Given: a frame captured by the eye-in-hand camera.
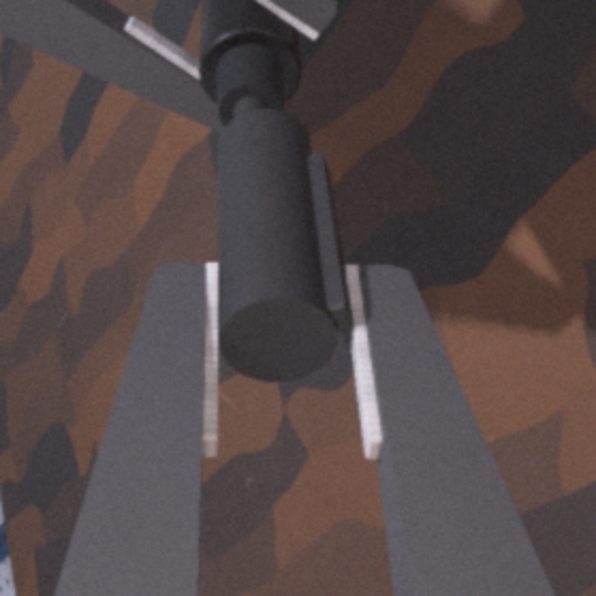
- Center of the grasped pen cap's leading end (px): [264, 146]
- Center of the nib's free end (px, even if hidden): [252, 139]
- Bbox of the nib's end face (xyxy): [241, 130, 263, 148]
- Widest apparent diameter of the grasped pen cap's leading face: 93 px
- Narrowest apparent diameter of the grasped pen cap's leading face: 75 px
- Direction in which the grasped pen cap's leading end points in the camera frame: [-0.02, -0.56, 0.83]
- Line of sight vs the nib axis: 36.3°
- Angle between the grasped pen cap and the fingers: 1.9°
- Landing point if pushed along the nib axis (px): [263, 137]
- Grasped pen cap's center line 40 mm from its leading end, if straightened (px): [272, 314]

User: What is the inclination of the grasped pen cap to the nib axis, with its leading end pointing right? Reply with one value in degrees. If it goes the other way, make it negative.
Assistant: -0.8
